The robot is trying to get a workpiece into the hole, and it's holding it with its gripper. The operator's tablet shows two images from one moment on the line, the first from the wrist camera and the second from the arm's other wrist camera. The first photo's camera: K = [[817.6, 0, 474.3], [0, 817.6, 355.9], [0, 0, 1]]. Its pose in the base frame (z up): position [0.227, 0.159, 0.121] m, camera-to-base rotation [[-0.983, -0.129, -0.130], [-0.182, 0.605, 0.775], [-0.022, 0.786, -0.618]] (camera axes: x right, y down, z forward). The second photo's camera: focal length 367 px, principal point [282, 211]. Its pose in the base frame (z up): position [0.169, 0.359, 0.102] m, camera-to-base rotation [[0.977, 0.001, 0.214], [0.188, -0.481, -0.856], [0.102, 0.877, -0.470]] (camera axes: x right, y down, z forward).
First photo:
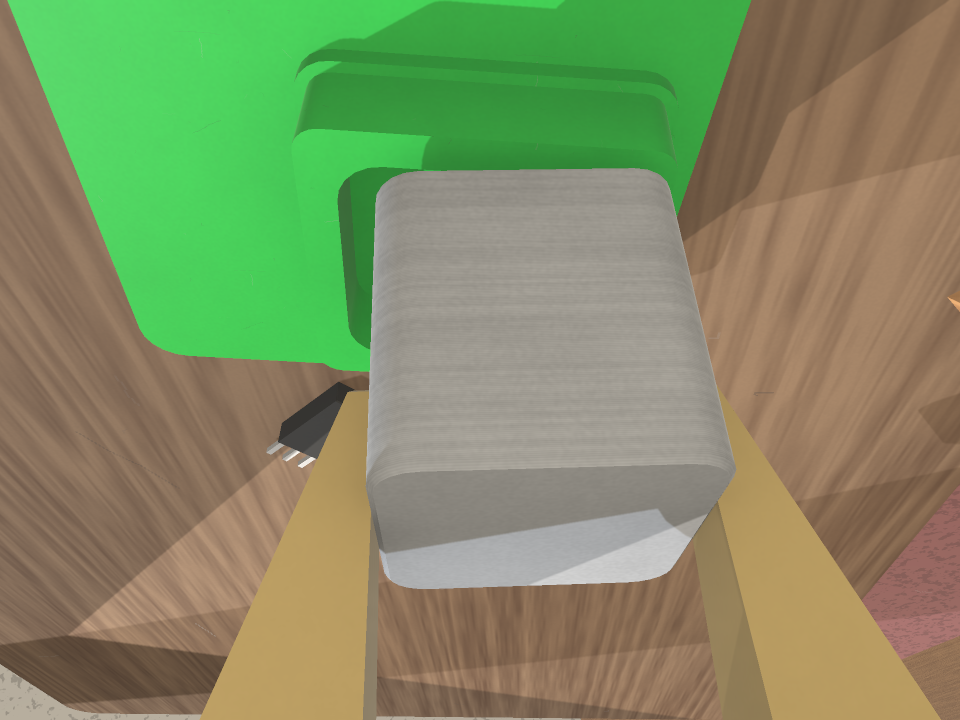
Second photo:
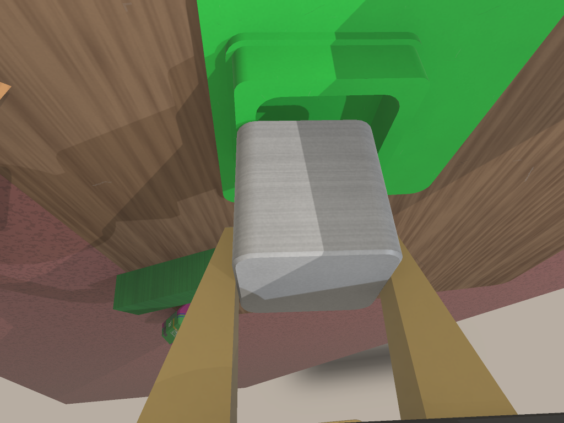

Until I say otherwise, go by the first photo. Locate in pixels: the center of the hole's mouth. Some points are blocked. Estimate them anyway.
[475, 277]
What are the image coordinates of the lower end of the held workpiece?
[516, 264]
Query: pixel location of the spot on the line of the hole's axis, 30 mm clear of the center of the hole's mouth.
[471, 419]
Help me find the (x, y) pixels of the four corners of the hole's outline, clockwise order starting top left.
[334, 163], [634, 183], [583, 364], [350, 351]
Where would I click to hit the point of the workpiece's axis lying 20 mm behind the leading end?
[525, 364]
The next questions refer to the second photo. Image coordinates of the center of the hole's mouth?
[320, 144]
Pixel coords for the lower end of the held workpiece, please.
[301, 164]
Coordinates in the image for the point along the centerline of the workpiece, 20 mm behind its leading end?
[305, 210]
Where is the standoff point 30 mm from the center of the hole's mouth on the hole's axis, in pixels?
[334, 220]
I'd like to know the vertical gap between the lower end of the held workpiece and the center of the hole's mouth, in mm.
3
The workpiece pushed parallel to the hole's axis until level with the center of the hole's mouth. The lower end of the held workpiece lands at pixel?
[300, 157]
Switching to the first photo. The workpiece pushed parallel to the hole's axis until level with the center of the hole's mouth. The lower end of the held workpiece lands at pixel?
[516, 251]
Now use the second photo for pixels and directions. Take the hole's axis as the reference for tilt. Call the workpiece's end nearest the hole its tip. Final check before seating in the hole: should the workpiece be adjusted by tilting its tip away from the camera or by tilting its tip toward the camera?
It should be adjusted by tilting its tip 5.5° toward the camera.
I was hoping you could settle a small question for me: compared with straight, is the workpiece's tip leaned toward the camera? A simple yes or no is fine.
No
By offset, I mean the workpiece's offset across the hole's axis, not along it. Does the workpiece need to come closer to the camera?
Yes.
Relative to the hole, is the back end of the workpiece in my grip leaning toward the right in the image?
No
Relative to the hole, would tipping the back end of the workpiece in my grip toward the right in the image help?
Yes
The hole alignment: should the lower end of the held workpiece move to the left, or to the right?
Right
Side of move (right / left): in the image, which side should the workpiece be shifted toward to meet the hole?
Right
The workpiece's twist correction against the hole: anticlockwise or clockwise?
The twist correction is clockwise.
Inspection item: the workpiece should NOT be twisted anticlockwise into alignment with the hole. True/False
True
